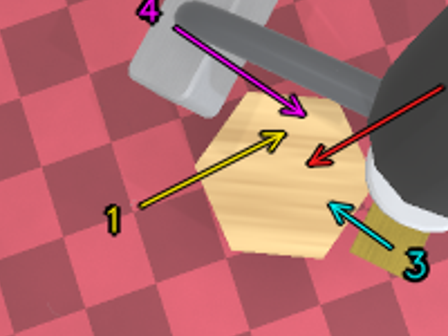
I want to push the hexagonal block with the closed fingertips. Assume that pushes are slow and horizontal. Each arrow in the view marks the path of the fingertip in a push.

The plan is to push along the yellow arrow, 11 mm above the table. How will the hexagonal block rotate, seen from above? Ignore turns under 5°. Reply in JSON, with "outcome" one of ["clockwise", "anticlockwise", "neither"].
{"outcome": "clockwise"}
